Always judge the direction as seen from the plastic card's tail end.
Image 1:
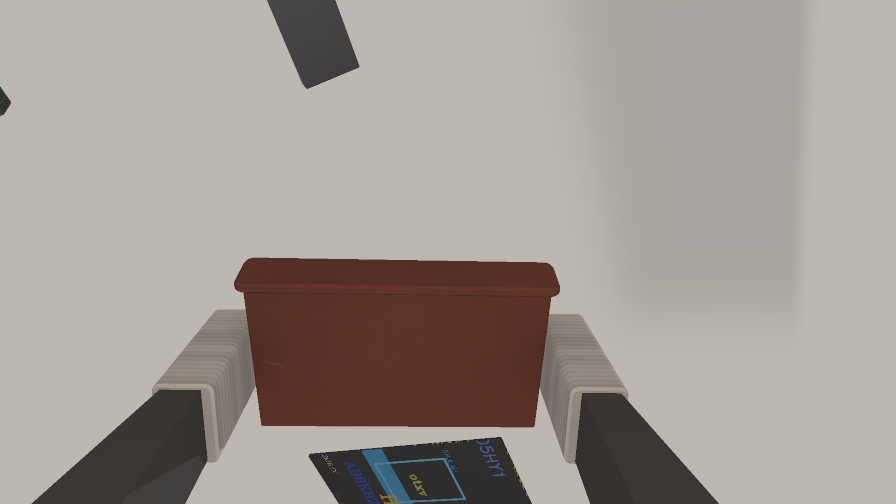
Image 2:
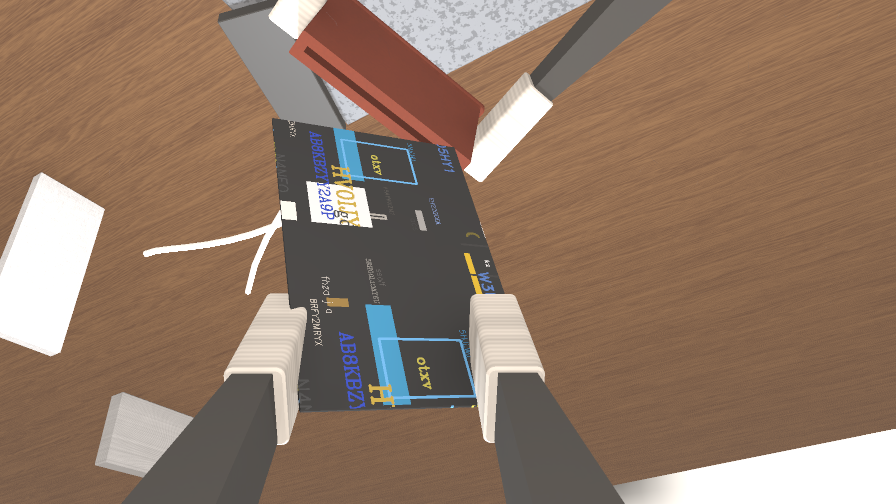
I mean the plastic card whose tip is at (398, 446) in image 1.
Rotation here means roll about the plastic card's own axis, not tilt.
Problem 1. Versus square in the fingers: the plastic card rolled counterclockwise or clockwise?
Clockwise
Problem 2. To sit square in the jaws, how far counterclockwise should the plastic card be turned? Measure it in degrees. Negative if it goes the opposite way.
20
